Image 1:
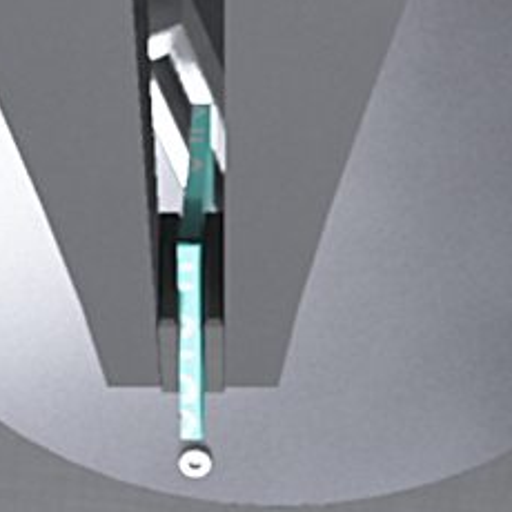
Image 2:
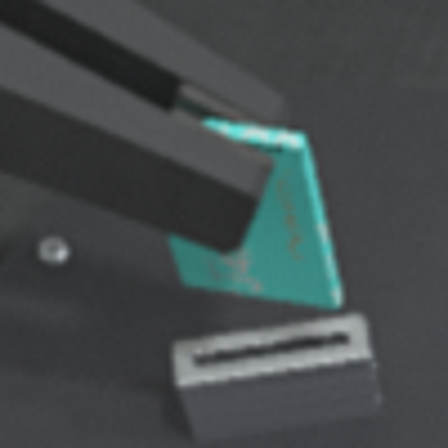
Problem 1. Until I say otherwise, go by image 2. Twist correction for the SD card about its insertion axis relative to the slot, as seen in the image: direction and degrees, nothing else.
counterclockwise 22°
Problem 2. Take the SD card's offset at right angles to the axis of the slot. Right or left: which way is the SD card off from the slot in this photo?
It's off to the right.
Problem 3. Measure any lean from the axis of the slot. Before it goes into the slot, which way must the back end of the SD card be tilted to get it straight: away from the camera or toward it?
The back end must be tilted 2° away from the camera.
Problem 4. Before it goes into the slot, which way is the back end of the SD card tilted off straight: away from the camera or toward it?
The back end is tilted 2° toward the camera.
